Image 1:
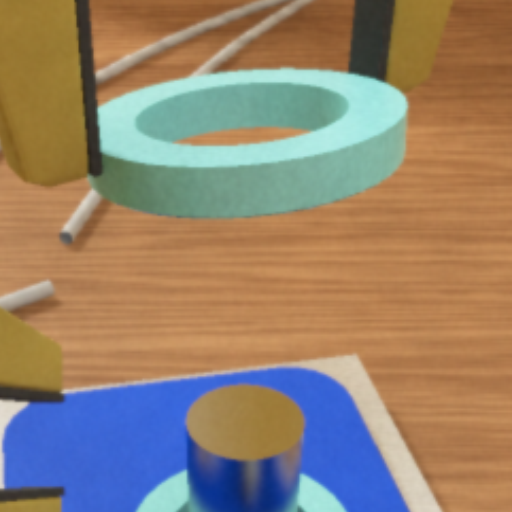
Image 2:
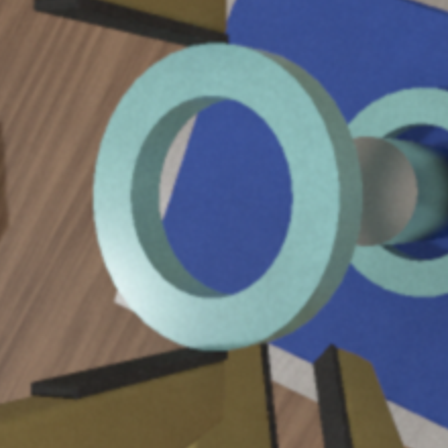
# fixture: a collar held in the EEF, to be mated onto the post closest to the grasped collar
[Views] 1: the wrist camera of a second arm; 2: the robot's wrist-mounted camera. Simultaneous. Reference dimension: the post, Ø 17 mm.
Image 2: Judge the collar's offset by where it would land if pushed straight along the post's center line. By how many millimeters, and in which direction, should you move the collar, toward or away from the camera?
1 mm toward the camera
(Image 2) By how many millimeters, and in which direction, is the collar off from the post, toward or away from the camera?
1 mm away from the camera
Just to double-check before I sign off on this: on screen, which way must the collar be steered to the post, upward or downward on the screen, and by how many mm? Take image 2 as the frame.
Upward, 1 mm
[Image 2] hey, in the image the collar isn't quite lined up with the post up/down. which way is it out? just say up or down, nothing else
down
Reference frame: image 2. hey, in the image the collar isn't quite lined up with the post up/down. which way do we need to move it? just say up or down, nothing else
up
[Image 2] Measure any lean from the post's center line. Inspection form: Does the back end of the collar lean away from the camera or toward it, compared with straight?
The back end leans 7.0° away from the camera.
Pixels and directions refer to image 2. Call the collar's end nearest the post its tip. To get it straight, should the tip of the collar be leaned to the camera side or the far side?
Lean it 7.0° to the far side.
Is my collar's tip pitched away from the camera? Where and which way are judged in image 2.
No.
